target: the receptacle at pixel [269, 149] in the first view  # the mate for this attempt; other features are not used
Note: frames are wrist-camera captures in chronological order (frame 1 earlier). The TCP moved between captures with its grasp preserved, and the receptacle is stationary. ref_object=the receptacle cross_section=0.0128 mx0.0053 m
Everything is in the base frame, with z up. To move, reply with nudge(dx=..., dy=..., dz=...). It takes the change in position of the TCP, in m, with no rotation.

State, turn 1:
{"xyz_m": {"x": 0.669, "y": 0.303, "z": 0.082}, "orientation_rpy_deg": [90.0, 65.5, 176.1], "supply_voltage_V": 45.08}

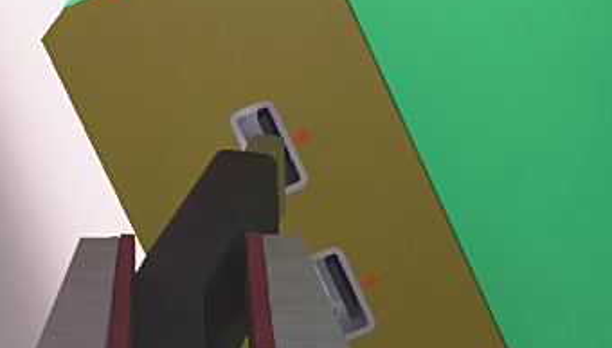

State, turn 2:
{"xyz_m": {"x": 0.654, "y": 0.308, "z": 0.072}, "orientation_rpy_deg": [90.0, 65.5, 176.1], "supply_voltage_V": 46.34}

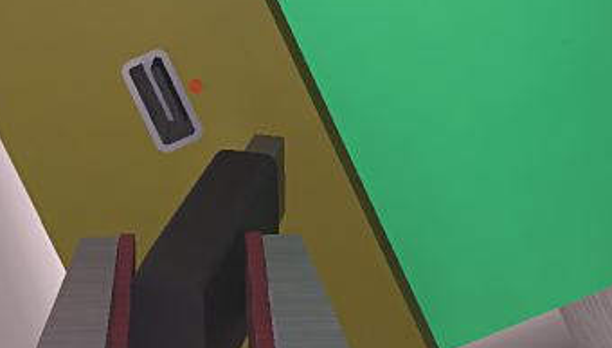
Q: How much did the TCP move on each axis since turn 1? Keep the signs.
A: {"x": -0.015, "y": 0.005, "z": -0.010}
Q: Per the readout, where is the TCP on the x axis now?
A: 0.654
